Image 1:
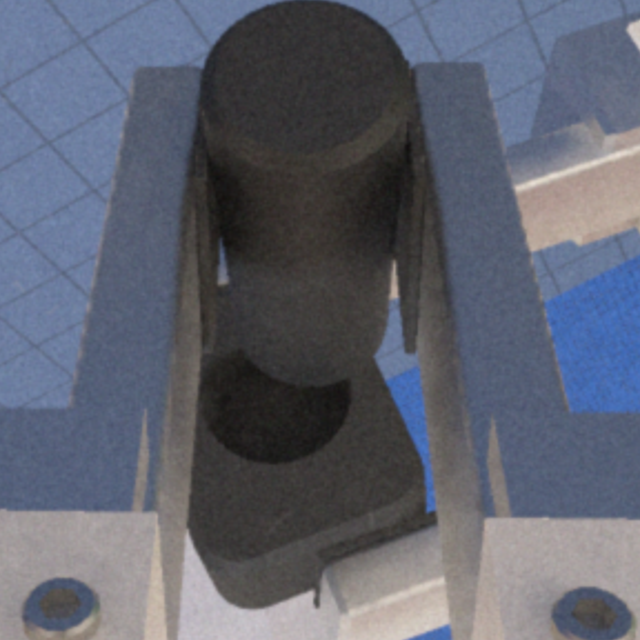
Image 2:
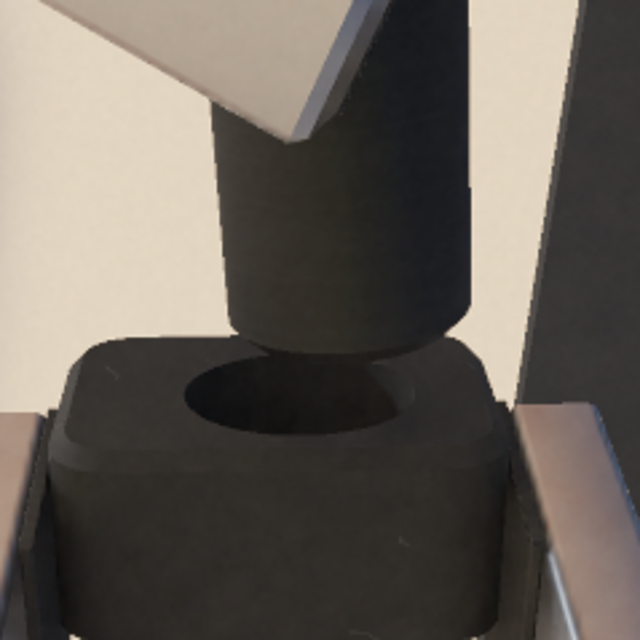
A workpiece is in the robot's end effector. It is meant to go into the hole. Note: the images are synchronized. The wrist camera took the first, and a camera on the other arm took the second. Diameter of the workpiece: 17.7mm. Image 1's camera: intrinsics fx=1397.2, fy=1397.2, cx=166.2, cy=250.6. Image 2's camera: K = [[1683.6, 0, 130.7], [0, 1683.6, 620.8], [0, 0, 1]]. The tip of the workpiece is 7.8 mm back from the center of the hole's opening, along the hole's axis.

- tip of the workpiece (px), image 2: (349, 323)
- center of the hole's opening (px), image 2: (298, 392)
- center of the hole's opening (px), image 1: (275, 391)
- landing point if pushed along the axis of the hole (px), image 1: (316, 347)
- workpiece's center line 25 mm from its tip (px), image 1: (308, 220)
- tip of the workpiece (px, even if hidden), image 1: (310, 319)

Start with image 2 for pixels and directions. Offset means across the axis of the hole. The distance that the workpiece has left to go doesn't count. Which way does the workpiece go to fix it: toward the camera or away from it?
Away from the camera, 6.5 mm.

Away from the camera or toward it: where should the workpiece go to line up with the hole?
Away from it

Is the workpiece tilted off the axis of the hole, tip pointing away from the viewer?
yes

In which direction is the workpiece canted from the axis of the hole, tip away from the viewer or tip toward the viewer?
away
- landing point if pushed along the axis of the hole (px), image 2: (347, 422)

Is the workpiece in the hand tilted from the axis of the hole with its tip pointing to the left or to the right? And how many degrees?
3.7° right
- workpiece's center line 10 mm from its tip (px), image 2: (343, 190)
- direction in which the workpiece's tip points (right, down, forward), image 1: [0.10, 0.44, 0.89]
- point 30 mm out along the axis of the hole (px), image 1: (244, 275)

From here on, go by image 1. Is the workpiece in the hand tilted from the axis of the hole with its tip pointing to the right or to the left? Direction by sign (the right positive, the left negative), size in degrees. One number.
-3.4

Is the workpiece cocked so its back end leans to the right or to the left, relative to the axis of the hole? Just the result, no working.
right
